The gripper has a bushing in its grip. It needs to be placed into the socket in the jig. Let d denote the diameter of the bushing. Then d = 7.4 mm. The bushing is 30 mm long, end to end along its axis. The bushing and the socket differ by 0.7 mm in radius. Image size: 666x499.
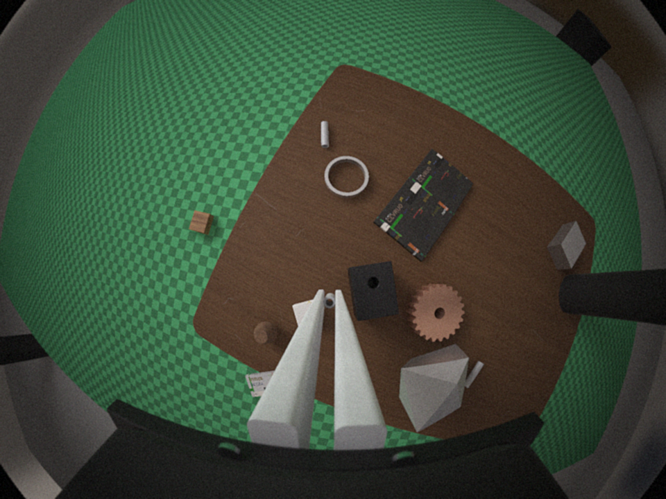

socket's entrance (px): [373, 282]
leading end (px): [330, 298]
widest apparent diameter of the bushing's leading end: 10 px
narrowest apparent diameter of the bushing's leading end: 10 px
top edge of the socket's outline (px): [373, 276]
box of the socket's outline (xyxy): [367, 276, 379, 288]
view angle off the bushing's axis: 5 degrees
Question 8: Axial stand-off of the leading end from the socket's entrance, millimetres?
Can't tell exactly from nearly end-on: about 0 to 12 mm. A look from the side would help.
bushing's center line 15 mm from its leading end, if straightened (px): [330, 299]
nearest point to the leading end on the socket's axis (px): [374, 282]
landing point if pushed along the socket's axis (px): [330, 297]
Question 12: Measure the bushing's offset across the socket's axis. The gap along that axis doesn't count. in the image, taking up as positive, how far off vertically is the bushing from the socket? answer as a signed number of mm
-11 mm
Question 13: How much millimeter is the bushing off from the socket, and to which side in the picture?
33 mm to the left
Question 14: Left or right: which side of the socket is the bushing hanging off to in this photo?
left
